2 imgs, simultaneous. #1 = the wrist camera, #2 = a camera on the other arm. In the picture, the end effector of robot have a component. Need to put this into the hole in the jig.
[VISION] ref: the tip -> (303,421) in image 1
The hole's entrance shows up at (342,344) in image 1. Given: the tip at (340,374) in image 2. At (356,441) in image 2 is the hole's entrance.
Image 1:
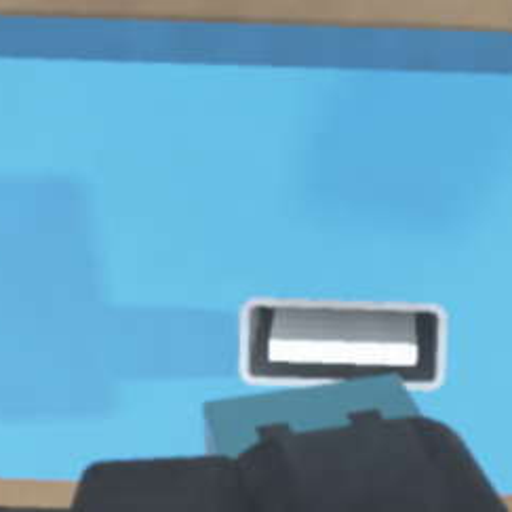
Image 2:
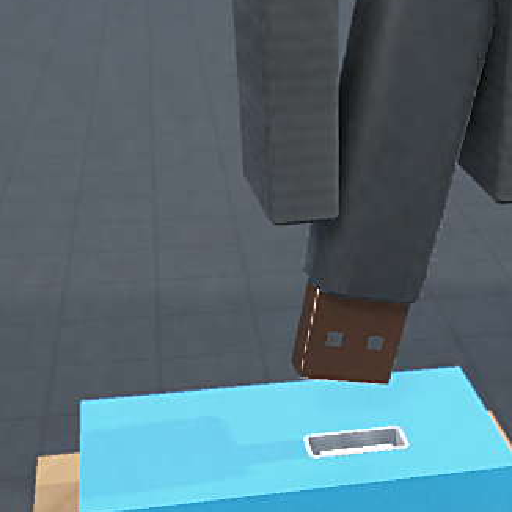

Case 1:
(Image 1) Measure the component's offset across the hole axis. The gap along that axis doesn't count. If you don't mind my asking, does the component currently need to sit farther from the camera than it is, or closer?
closer
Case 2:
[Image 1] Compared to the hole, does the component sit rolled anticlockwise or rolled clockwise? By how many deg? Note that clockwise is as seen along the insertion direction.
Anticlockwise, 5 degrees
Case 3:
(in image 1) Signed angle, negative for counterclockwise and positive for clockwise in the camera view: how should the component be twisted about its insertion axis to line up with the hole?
5°
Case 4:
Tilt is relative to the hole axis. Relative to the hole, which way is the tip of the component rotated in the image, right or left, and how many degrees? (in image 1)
Left, 13 degrees
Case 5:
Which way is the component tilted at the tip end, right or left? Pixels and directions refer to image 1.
Left
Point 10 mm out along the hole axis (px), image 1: (339,405)
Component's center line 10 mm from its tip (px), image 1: (337,494)
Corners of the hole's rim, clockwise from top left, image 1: (248,305), (439,311), (436,382), (247,376)
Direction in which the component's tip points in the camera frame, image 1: [-0.23, -0.15, 0.96]
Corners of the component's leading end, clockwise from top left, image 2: (290,362), (378,370), (389,386), (298,379)
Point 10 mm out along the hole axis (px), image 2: (355,374)
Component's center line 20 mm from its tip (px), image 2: (376,220)
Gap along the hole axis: 10.6 mm
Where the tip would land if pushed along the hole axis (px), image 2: (341,446)
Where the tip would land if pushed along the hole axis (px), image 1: (309,354)
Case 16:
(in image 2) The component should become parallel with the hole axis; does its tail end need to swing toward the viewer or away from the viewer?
Toward
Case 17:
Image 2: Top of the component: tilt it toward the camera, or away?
Toward
